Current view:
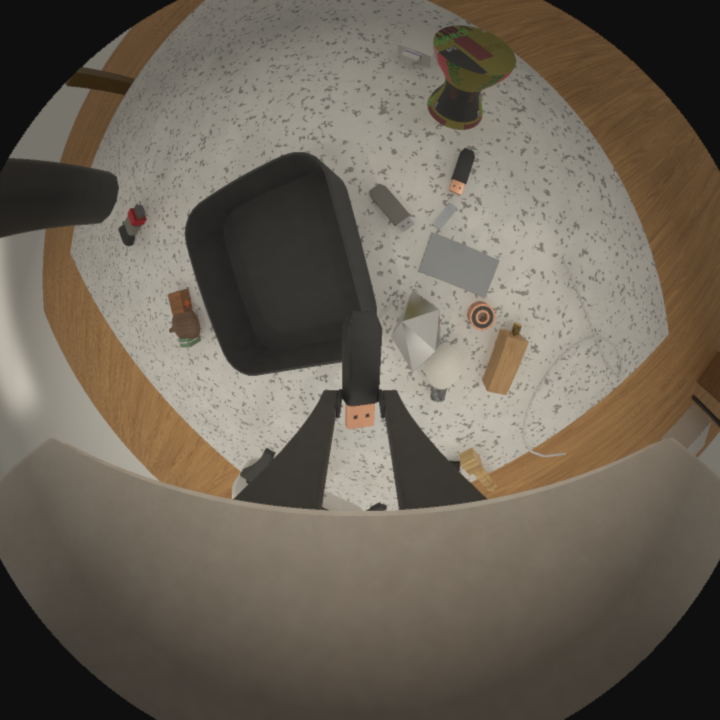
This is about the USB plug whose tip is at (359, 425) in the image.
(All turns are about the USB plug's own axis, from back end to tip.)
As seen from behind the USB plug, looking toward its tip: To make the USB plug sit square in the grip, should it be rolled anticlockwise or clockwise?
Clockwise
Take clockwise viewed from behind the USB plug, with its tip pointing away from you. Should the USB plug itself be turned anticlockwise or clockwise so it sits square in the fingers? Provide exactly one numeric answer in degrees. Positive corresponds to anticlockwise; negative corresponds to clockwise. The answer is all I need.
-19.2
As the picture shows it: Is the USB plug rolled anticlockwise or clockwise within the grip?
Anticlockwise
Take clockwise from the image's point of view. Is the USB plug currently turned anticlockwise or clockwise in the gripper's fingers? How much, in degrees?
Anticlockwise, 19.2°
